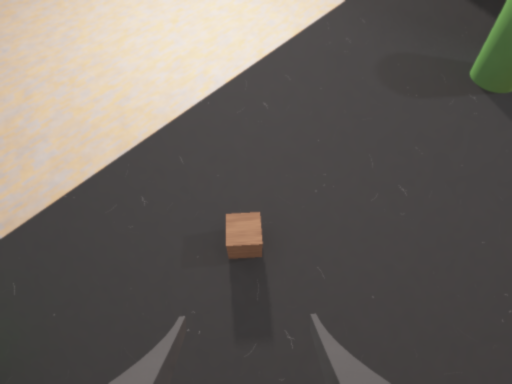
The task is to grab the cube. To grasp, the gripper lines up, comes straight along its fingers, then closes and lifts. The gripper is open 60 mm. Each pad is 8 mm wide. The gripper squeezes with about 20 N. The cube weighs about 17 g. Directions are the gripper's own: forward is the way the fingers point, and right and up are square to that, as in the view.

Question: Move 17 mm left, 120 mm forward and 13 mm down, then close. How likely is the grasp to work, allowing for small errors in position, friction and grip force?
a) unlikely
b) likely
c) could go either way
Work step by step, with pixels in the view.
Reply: Open fingertips: [196, 260] and [264, 259]
Their height above the table: 12 mm
Way in: clear.
Between the pads: nothing. They close 3 mm to the side of it.
Answer: a

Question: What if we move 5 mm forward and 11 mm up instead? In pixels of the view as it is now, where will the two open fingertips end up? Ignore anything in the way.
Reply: [187, 296] and [308, 294]

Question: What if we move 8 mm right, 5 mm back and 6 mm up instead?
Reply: [200, 317] and [329, 314]

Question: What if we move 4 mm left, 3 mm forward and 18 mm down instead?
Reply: [180, 353] and [300, 351]

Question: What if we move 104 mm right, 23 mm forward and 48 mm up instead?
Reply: [383, 212] and [493, 210]
